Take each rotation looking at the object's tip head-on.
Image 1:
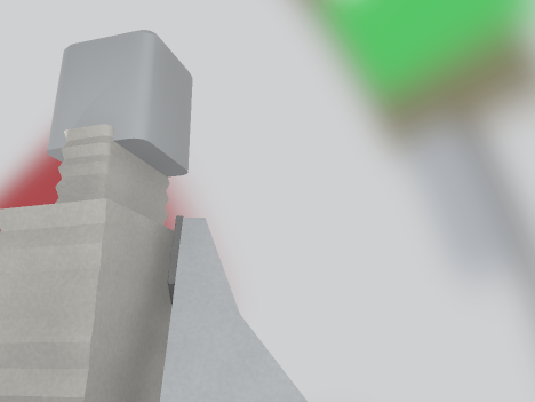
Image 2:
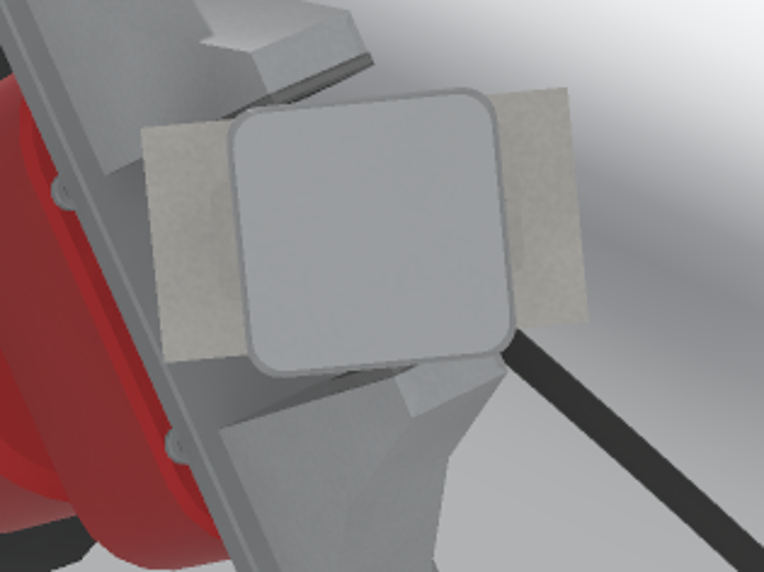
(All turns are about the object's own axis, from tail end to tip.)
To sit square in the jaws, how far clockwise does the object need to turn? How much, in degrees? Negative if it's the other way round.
-18
